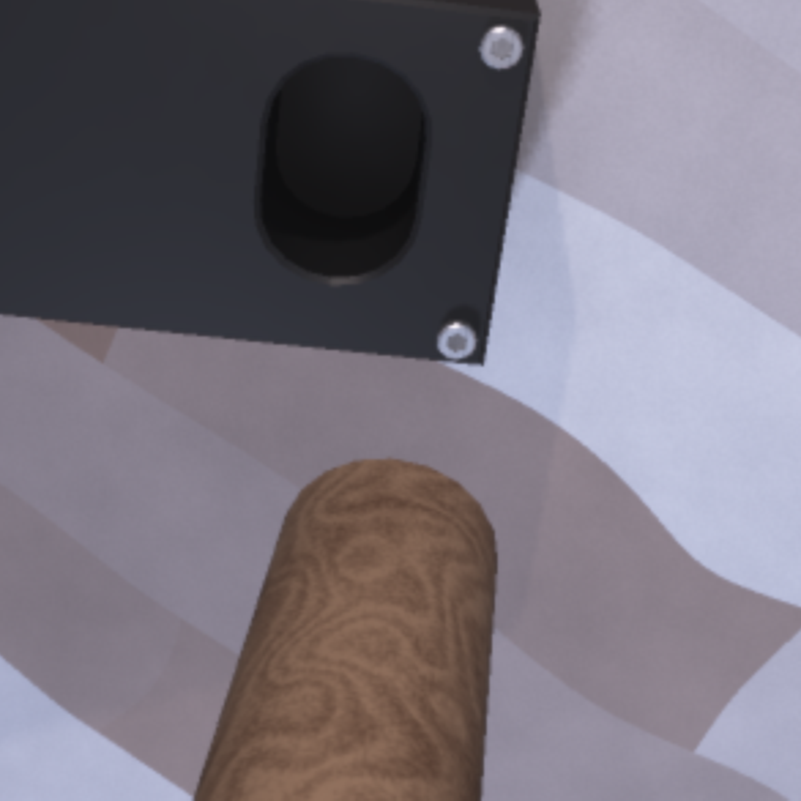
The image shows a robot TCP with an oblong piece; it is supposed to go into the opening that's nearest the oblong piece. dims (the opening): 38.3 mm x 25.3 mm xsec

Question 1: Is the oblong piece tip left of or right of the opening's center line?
Right
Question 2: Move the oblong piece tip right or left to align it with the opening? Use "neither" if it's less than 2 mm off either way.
Left
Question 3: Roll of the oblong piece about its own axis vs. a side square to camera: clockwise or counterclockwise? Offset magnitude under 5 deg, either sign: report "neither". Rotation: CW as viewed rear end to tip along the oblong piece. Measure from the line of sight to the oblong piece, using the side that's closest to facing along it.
Counterclockwise
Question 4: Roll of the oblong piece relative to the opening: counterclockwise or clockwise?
Counterclockwise
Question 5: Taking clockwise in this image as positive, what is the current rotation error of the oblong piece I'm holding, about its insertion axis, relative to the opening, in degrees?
-5°
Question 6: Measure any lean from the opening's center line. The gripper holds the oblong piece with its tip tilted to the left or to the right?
The tip is tilted to the right.
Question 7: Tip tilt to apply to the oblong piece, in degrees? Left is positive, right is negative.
+6°
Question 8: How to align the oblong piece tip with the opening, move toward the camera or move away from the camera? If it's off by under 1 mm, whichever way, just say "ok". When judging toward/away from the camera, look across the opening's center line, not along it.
Toward
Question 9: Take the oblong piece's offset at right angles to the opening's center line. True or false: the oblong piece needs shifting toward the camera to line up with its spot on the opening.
True
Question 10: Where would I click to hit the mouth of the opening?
[342, 172]
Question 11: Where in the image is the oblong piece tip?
[386, 599]
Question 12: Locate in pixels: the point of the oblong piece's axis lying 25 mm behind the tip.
[356, 764]
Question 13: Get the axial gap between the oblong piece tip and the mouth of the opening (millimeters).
73 mm
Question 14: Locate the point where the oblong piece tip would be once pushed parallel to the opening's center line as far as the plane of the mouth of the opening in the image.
[397, 308]
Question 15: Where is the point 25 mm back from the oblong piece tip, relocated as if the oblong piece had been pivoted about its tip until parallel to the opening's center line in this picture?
[380, 768]
